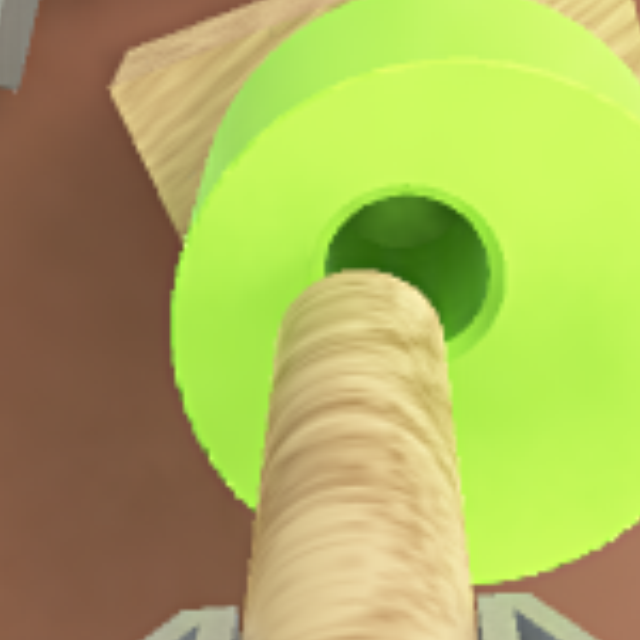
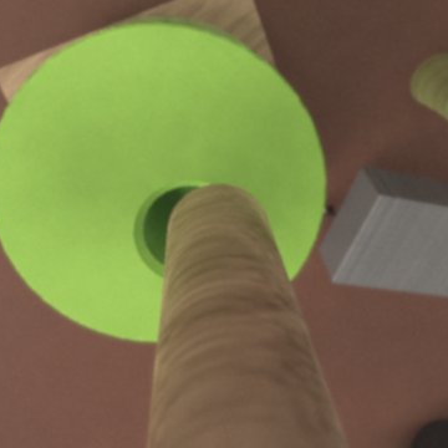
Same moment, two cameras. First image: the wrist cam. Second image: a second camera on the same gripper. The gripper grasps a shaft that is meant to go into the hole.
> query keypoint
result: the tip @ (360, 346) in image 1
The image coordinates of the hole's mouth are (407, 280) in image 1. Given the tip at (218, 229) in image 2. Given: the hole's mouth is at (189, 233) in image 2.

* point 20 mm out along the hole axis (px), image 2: (189, 280)
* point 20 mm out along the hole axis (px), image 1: (412, 347)
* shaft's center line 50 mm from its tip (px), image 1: (360, 569)
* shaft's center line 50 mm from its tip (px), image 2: (241, 419)
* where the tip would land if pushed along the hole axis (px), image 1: (360, 317)
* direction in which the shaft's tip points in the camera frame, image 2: [-0.04, -0.26, 0.96]
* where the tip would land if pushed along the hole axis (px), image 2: (216, 212)

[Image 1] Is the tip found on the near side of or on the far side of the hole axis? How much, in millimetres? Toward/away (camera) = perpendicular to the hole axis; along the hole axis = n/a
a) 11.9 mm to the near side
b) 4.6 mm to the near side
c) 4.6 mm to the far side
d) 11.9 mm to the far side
c

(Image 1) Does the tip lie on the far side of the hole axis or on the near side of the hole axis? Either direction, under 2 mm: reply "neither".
far side

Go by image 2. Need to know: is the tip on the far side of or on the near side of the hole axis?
near side

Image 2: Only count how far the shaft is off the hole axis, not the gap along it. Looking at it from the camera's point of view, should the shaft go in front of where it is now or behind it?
behind
